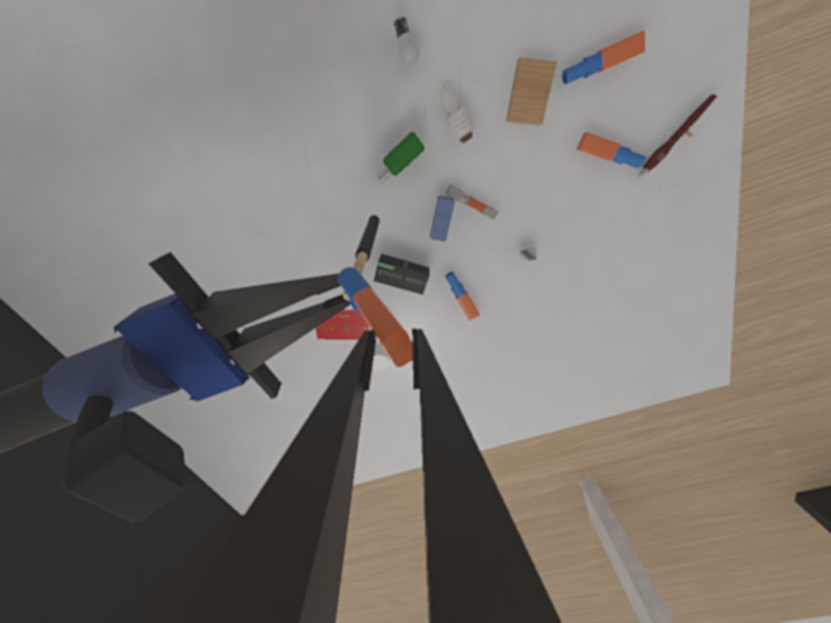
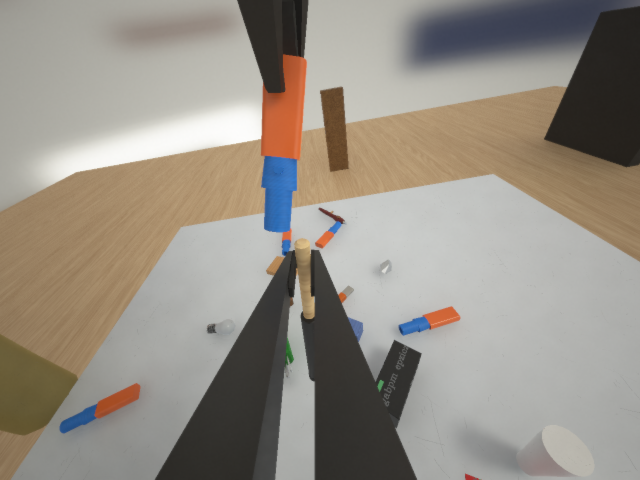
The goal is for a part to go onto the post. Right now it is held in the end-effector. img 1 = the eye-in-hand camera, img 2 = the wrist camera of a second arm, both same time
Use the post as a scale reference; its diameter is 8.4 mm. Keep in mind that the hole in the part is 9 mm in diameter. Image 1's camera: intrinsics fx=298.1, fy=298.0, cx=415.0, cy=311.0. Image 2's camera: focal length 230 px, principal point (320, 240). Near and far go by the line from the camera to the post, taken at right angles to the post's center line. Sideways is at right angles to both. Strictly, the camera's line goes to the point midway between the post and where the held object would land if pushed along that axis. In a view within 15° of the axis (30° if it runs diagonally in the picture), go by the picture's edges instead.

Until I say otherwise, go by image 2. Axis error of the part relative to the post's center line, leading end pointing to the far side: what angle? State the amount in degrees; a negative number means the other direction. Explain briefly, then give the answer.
If it were straight, the part would be seen about 54° from end-on
It's seen about 77° from end-on
Its tail end leans 77 - 54 = 23° to the far side, so its leading end points to the near side
Final answer: -23

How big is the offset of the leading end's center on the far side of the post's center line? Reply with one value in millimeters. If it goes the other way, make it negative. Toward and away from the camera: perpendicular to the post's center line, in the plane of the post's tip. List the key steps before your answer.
Image 2: leading end at (277, 229), post at (301, 241)
Image 1: leading end at (349, 277), post at (348, 296)
Let g be the gap along the axis, d the offset away from image 2's camera, and s the offset to the right in image 2
s ≈ -12.1 mm
In image 2 it looks 7.9 mm out along the axis: 0.77 g + 0.64 d + 0.04 s = 7.9
In image 1 it looks -11.1 mm out along the axis: 0.52 g - 0.67 d + 0.53 s = -11.1
Solving: g = 3.1 mm, d = 9.4 mm
Final answer: 9.4

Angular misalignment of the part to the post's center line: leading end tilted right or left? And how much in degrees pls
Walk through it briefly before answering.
Leading end at (277, 229)
50 mm back along its center line: (282, 129)
If it were straight, that would be at (259, 130)
The difference has a component of 22.7 px right
At about 2.27 px/mm, that's 22.7 / 2.27 = 10.0 mm
Its tail end leans asin(10.0 / 50) = 12° that way, so its leading end points left
Final answer: left, 12°
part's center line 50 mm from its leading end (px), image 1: (377, 316)
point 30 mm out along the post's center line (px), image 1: (340, 321)
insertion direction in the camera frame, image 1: [-0.02, -0.54, 0.84]
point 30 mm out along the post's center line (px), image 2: (296, 189)
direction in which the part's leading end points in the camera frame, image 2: [-0.10, 0.96, 0.26]
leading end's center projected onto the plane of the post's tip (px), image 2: (277, 233)
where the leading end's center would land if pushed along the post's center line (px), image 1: (349, 275)
